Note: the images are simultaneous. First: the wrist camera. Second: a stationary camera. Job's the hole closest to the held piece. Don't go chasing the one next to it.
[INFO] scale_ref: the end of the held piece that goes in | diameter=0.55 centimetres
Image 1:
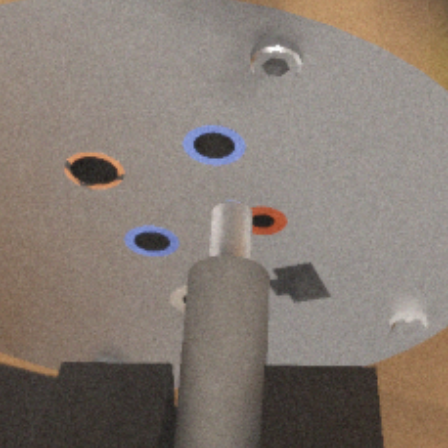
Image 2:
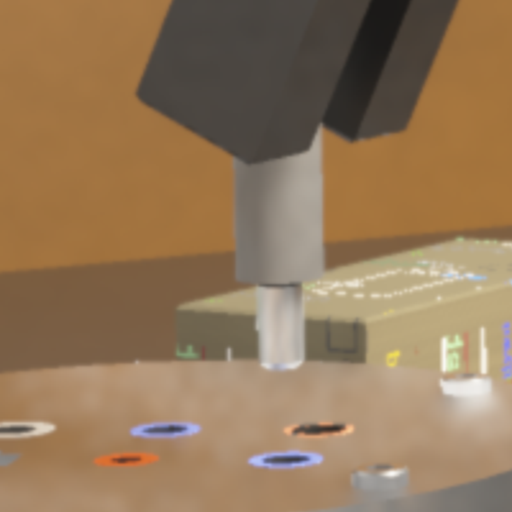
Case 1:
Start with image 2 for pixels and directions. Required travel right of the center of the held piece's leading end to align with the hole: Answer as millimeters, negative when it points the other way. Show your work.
Tip at (281, 366), hole at (286, 459)
Gap along the axis ≈ 12.2 mm
Pushed straight in, it lands at (283, 465)
Its miss has a component of 3.3 px left
Scale that way ≈ 8.23 px/mm
Offset = 3.3 / 8.23 = 0.4 mm
So: 0.4

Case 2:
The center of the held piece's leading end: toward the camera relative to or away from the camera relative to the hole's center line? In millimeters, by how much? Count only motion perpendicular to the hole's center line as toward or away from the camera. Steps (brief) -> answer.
Image 2: tip at (281, 366), hole at (286, 459)
Image 1: tip at (232, 208), hole at (214, 145)
Let g be the gap along the axis, d the offset away from image 2's camera, and s the offset to the right in image 2
s ≈ -0.4 mm
In image 2 it looks 11.3 mm out along the axis: 0.98 g + 0.19 d = 11.3
In image 1 it looks 3.1 mm across the axis (right is positive): -0.79 d - 0.61 s = 3.1
Solving: g = 12.2 mm, d = -3.6 mm
So: Toward, 3.6 mm
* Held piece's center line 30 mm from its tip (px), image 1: (221, 412)
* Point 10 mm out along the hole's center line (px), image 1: (210, 201)
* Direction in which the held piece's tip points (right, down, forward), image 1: [0.02, -0.83, 0.56]
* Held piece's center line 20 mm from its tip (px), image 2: (278, 204)
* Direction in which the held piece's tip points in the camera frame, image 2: [0.01, 1.00, 0.04]
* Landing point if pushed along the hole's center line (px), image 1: (236, 138)
